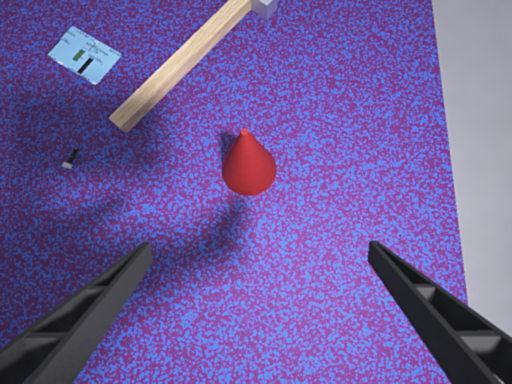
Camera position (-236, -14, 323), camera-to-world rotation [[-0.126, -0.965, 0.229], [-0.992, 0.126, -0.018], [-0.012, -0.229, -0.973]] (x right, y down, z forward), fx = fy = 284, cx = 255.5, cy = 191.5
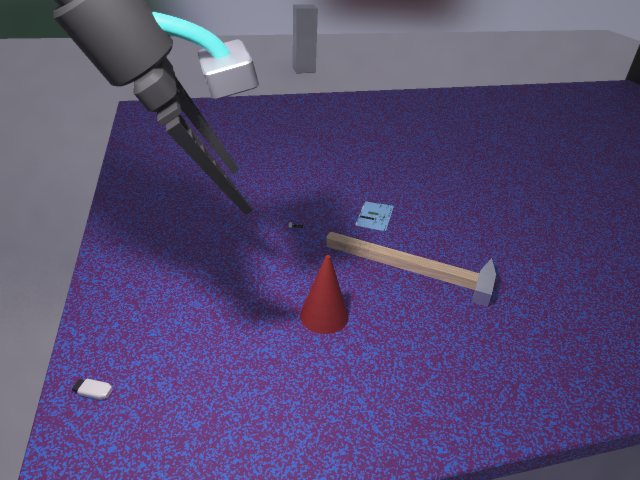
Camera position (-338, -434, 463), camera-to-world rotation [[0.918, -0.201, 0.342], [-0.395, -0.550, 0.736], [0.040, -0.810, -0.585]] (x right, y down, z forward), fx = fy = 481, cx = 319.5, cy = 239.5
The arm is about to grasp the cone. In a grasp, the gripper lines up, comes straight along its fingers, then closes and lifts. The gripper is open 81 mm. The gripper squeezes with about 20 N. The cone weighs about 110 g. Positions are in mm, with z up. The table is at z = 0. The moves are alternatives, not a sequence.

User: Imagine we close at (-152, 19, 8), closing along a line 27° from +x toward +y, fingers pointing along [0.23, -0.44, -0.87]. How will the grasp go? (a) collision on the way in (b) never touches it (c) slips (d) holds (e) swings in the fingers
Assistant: b

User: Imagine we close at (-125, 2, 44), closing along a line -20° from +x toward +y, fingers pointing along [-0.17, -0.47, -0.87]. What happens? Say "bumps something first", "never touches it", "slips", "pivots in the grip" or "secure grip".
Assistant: slips

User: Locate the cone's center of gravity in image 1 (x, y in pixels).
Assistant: (248, 161)

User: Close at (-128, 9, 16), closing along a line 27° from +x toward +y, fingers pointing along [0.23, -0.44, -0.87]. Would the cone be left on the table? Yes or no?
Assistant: Yes

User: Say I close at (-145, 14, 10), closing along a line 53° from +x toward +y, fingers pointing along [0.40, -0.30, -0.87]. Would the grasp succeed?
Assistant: No

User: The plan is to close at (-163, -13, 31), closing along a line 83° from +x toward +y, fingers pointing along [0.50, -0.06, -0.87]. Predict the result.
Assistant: The fingers miss it, and close on air.

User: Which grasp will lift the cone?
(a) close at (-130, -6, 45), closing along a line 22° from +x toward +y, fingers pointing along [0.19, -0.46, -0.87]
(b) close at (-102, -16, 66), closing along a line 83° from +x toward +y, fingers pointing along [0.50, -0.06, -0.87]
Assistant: (a)
